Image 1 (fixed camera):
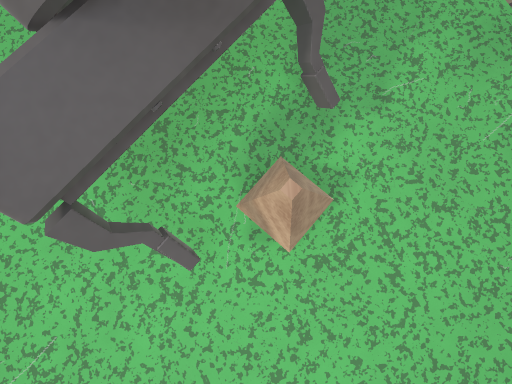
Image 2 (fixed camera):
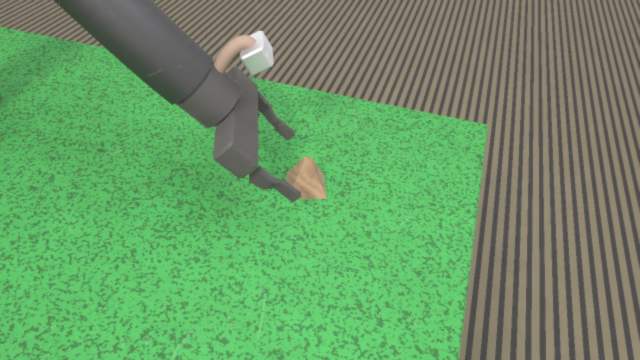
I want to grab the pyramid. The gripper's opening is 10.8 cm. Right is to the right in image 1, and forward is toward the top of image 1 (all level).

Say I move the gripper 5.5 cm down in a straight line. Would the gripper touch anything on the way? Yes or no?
Yes
